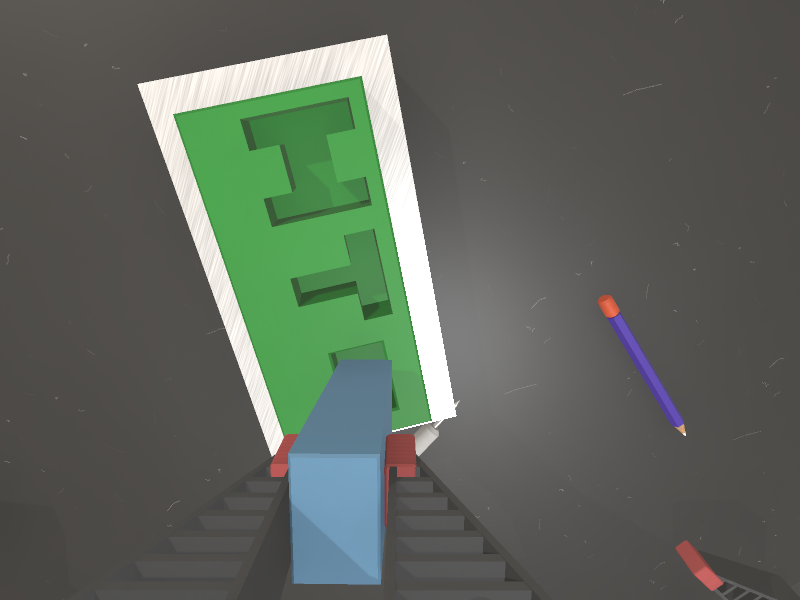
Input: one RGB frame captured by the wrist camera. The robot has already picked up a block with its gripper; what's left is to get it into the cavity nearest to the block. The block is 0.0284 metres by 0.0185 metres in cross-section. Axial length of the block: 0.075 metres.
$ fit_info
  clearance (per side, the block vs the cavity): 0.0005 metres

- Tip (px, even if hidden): (366, 397)
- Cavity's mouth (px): (364, 382)
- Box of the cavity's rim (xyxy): [330, 342, 397, 420]
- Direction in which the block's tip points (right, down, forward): [0.01, -0.13, 0.99]
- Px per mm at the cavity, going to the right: 2.6
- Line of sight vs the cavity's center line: 29°
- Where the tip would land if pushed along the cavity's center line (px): (364, 382)
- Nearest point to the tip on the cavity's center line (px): (366, 397)
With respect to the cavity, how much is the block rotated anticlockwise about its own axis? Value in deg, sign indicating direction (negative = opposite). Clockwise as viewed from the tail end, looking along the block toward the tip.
-12
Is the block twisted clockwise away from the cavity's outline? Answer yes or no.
Yes
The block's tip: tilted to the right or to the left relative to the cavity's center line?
Right
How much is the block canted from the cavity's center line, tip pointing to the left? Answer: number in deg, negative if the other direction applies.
-7
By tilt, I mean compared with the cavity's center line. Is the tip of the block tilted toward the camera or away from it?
away
